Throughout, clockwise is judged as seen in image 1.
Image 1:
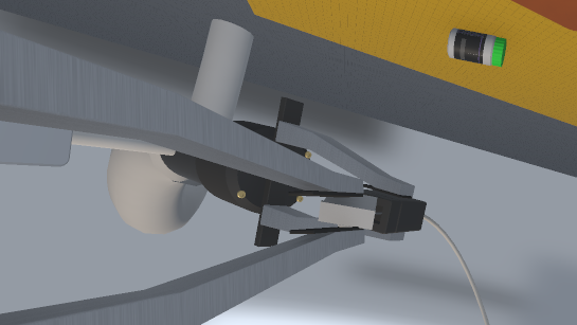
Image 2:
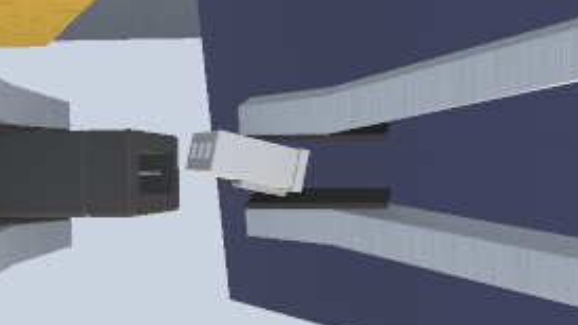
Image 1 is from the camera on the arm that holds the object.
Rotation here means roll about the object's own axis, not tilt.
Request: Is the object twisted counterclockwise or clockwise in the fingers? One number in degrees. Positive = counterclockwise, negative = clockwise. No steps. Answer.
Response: -12
